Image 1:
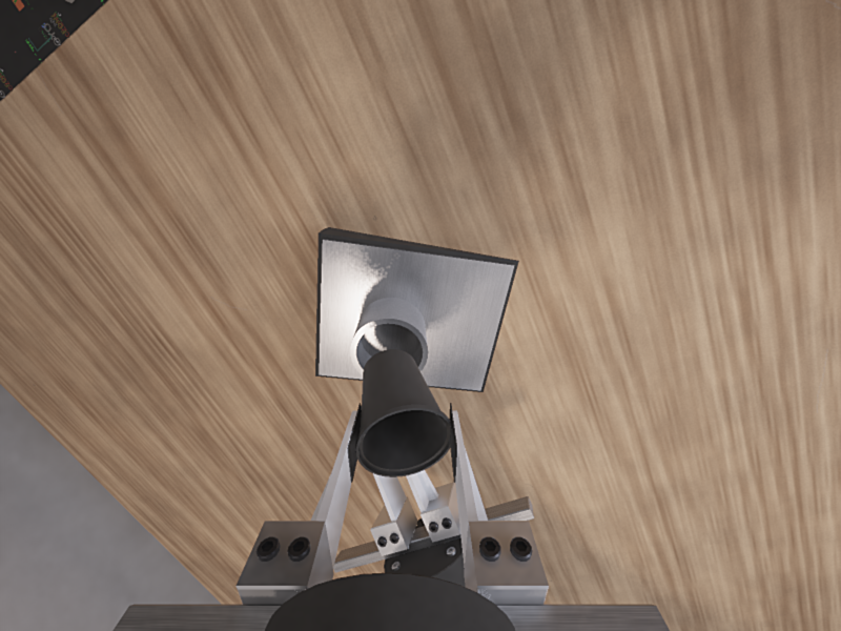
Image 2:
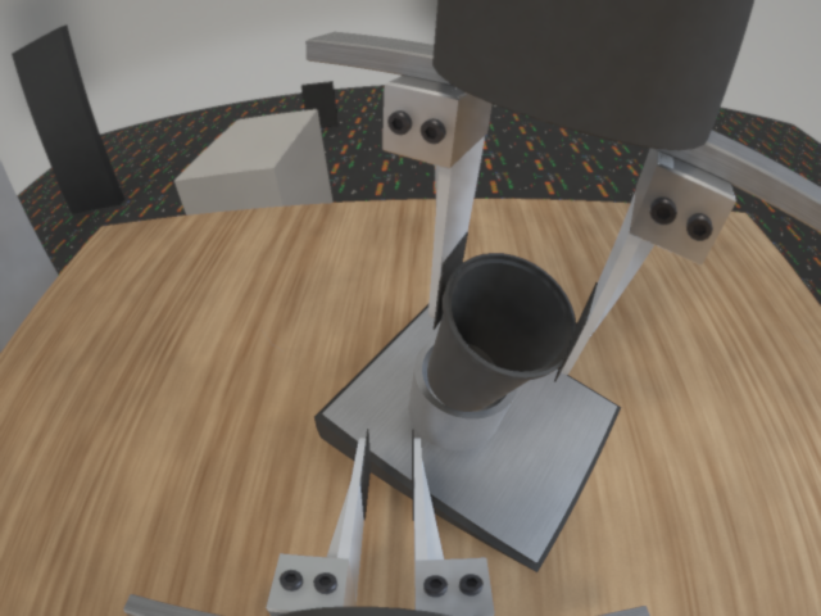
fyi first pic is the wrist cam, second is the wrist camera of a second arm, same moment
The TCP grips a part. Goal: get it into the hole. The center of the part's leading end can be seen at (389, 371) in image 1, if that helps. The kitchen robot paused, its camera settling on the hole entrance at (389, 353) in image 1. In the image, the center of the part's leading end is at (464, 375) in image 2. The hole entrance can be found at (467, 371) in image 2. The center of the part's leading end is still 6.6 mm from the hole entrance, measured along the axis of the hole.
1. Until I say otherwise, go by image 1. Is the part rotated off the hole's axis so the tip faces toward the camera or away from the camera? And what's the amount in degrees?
Toward, 5°
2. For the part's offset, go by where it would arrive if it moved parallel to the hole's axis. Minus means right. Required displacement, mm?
1.0 mm
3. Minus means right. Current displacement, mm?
-1.0 mm
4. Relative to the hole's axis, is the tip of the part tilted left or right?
Left
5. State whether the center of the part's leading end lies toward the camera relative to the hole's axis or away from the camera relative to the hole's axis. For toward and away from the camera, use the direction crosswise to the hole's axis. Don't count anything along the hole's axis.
Away
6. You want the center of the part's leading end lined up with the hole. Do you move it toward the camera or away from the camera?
Toward
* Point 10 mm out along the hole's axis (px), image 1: (388, 363)
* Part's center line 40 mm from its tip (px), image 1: (403, 429)
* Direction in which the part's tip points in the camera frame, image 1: [-0.22, -0.49, 0.84]
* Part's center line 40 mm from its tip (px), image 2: (503, 324)
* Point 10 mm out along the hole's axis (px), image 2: (472, 357)
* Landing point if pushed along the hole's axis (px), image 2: (461, 384)
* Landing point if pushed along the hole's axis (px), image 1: (390, 364)
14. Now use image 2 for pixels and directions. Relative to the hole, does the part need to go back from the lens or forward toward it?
Back from the lens, 6.9 mm.
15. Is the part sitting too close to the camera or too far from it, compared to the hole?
Too close
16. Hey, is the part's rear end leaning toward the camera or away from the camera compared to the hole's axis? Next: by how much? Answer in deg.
Toward, 7°
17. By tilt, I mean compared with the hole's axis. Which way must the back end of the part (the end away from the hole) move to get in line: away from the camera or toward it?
Away from the camera
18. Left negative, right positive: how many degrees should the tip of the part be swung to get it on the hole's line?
9°
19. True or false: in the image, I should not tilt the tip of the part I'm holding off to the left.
True
